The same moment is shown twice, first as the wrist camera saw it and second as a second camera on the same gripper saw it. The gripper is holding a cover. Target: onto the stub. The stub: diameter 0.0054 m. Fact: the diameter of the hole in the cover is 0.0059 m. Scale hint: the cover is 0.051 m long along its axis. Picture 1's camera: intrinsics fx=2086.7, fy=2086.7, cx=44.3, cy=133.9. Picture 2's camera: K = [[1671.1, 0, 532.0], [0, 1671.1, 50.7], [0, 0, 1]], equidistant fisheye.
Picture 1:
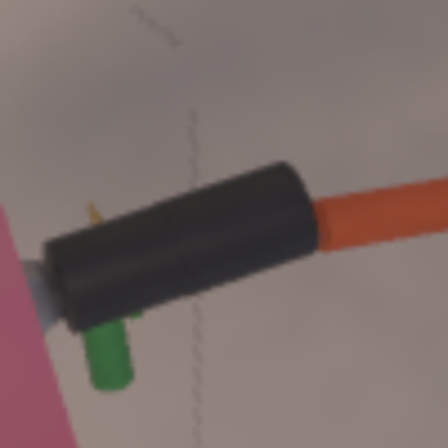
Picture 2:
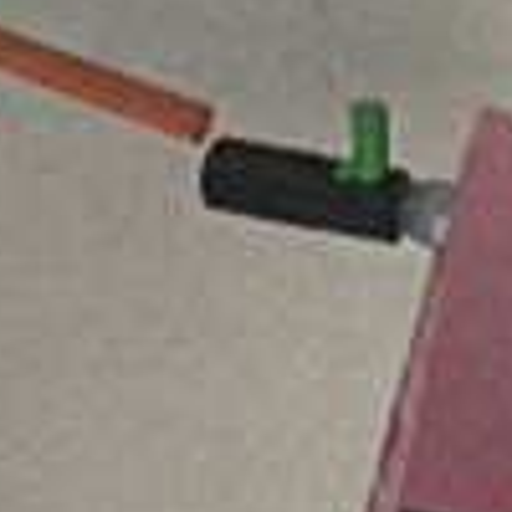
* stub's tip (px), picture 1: (319, 226)
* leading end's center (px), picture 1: (300, 206)
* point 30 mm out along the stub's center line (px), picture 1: (31, 275)
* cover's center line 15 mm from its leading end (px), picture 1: (156, 255)
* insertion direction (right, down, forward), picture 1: [0.95, -0.15, 0.27]
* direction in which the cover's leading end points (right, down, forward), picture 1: [0.94, -0.30, 0.16]
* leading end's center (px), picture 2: (216, 172)
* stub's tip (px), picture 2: (204, 125)
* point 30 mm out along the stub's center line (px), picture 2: (420, 204)
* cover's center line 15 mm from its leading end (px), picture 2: (324, 193)
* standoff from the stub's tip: 0.0035 m
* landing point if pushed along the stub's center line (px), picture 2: (192, 163)
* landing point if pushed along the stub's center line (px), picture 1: (333, 200)
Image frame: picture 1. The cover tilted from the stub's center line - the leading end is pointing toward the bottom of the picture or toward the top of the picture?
up
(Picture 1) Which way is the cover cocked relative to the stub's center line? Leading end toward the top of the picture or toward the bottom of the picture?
up
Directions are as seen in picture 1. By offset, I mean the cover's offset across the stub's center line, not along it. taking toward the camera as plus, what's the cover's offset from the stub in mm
+4.6 mm
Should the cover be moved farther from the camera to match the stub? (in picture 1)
Yes
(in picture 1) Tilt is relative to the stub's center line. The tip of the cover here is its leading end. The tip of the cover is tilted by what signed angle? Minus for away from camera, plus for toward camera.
+6.4°
